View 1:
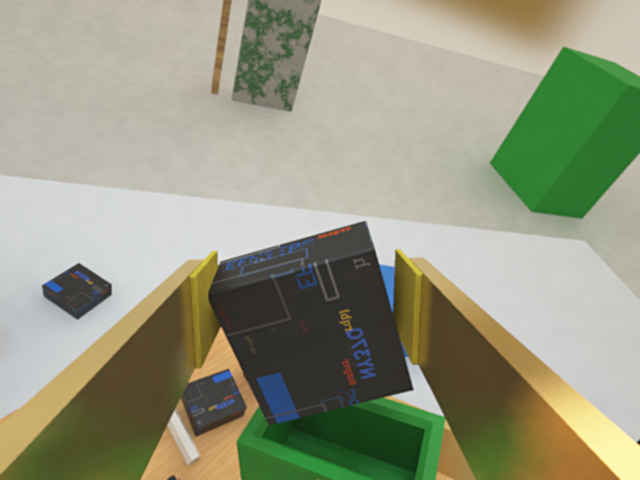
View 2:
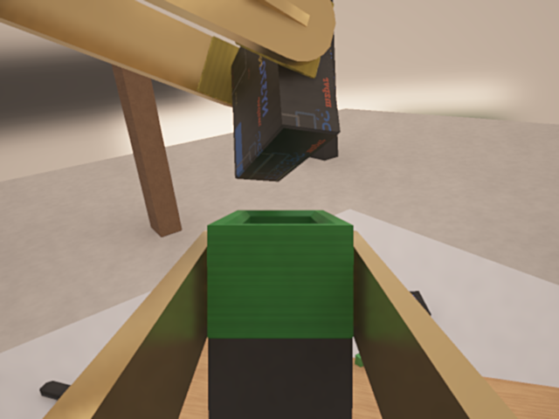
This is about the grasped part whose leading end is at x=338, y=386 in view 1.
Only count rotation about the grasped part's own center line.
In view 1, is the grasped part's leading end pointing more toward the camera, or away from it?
Away

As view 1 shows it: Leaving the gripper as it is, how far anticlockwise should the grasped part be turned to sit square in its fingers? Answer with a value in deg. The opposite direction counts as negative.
1

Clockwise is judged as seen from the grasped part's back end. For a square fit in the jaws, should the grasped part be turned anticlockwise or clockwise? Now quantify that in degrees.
1° anticlockwise

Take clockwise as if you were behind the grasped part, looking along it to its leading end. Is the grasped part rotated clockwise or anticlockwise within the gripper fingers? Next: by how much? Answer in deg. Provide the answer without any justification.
1° clockwise
